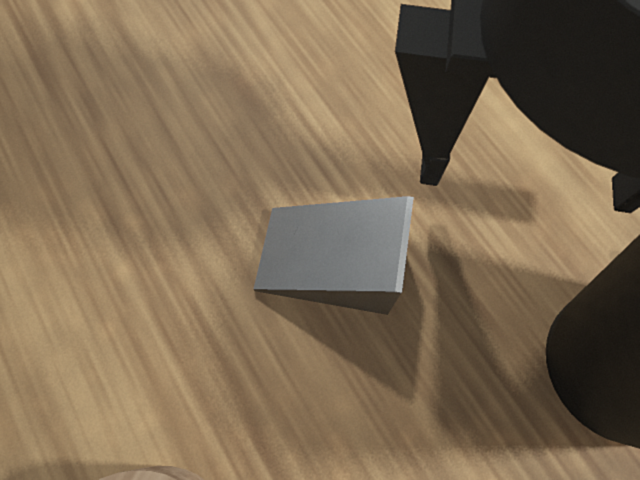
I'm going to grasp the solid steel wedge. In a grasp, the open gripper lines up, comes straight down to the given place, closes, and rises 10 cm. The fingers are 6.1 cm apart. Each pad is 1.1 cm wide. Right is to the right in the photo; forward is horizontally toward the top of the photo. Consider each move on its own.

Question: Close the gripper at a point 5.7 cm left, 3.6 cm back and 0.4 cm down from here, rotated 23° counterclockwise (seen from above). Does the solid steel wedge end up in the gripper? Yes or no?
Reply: No

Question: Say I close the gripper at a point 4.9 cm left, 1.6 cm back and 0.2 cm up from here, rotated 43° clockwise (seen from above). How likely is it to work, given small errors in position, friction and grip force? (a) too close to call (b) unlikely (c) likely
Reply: b

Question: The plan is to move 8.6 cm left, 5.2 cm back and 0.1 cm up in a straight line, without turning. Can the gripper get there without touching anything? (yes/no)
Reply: no
